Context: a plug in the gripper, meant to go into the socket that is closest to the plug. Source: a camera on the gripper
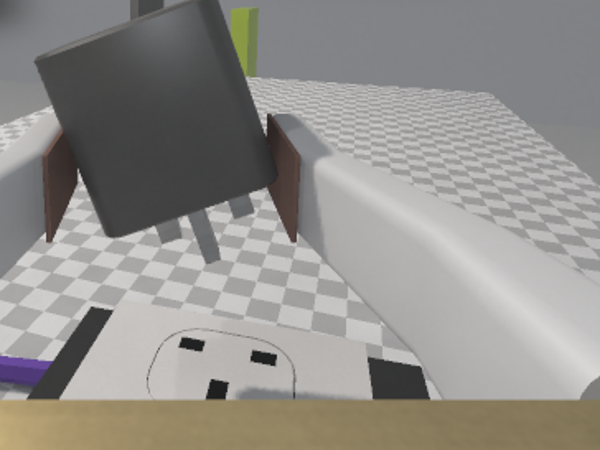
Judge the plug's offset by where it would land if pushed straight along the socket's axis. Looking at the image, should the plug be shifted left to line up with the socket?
No

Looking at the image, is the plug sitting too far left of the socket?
Yes

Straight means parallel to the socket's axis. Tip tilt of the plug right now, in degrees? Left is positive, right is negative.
-20°

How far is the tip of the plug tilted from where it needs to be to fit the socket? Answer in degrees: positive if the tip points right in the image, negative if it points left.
+20°

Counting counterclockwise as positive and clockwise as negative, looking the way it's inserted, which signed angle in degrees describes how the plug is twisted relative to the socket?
15°

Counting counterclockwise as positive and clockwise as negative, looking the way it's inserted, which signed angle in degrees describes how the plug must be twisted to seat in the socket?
-15°
